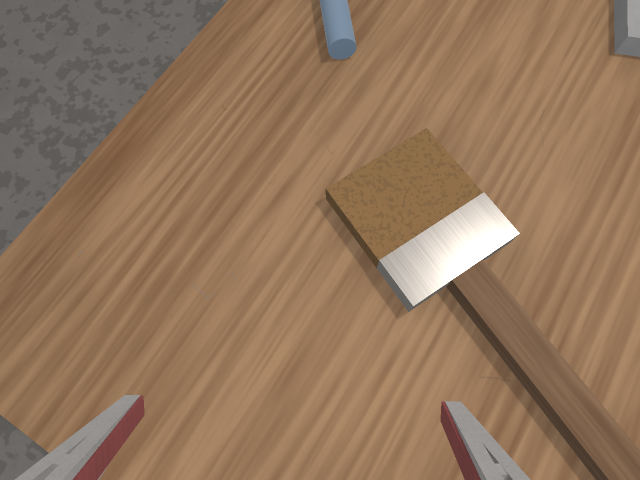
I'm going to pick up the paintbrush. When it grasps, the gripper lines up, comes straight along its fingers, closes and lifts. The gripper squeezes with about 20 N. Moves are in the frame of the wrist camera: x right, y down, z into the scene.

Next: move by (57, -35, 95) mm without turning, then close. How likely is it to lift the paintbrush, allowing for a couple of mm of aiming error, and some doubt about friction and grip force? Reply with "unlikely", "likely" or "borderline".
borderline

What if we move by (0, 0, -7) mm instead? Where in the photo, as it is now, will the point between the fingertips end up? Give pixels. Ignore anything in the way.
(288, 418)

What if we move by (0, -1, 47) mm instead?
(299, 358)

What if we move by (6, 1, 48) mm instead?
(315, 364)
